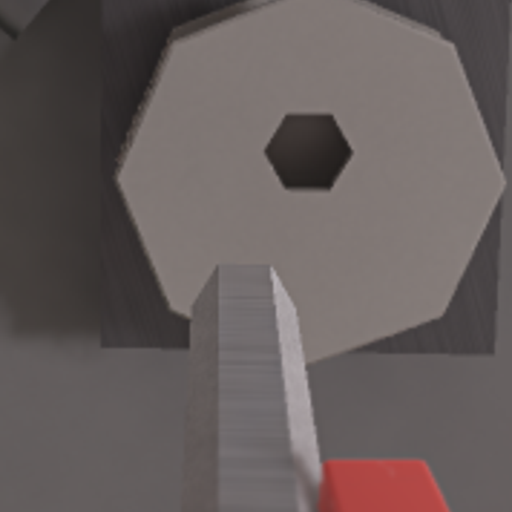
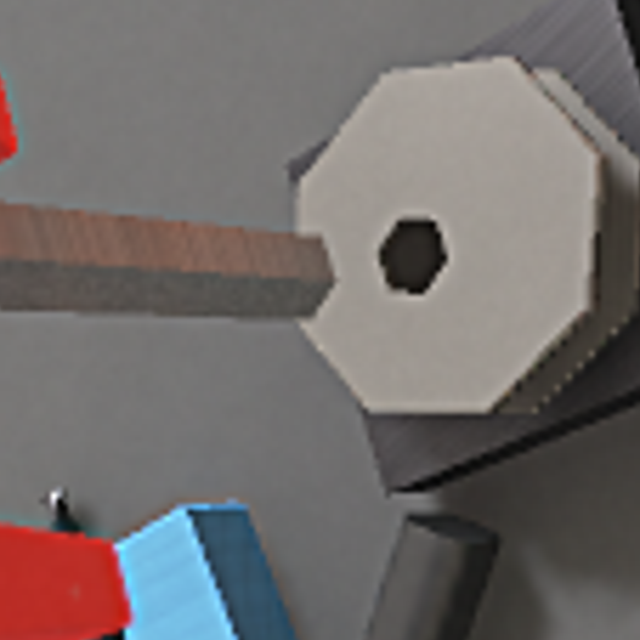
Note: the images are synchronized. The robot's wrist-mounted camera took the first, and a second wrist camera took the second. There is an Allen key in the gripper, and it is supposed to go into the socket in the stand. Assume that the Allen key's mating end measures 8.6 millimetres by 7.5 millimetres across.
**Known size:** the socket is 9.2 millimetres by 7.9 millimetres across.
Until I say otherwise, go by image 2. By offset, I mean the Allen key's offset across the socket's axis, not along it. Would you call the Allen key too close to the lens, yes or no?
Yes

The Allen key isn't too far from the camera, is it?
No, it isn't.

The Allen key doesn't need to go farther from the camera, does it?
Yes, it does.

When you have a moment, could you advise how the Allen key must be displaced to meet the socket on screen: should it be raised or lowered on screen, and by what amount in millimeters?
Raised, 3 mm

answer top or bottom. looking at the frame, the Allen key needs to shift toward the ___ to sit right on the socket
top
